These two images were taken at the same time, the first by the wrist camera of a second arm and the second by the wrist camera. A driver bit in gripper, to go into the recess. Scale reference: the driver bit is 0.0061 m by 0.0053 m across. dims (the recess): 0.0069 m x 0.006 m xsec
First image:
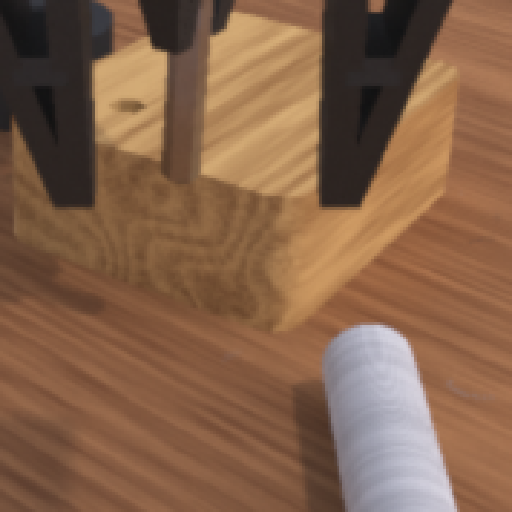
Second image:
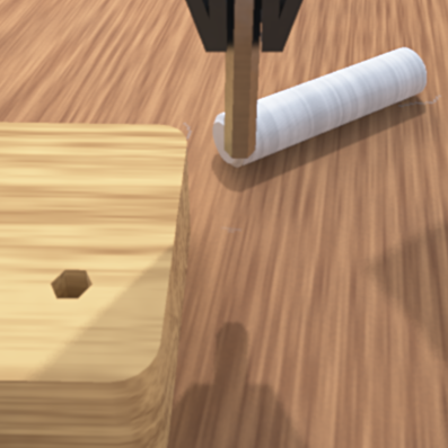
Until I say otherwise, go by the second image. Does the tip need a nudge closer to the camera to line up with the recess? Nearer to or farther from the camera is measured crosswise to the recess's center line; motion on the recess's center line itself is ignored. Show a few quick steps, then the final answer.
The second image: tip at (239, 151), recess at (71, 284)
The first image: tip at (180, 176), recess at (127, 105)
Let g be the gap along the axis, d the offset away from the second image's camera, and s the offset to the right in the second image
s ≈ 30.9 mm
In the second image it looks 16.5 mm out along the axis: 0.68 g + 0.73 d - 0.13 s = 16.5
In the first image it looks -10.7 mm out along the axis: 0.92 g - 0.17 d - 0.36 s = -10.7
Solving: g = 4.8 mm, d = 23.6 mm
=> yes
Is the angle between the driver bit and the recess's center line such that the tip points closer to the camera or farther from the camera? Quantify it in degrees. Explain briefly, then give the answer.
If it were straight, the driver bit would be seen about 51° from end-on
It's seen about 53° from end-on
Its top leans 53 - 51 = 2° farther from the camera, so its tip points closer to the camera
=> closer, 2°
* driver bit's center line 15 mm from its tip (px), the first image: (186, 87)
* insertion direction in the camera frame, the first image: [-0.04, 0.89, 0.45]
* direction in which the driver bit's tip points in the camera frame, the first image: [-0.07, 0.87, 0.48]
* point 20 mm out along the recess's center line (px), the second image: (56, 191)
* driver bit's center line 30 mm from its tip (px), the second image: (243, 11)
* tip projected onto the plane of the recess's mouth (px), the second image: (239, 170)
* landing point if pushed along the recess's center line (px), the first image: (179, 204)
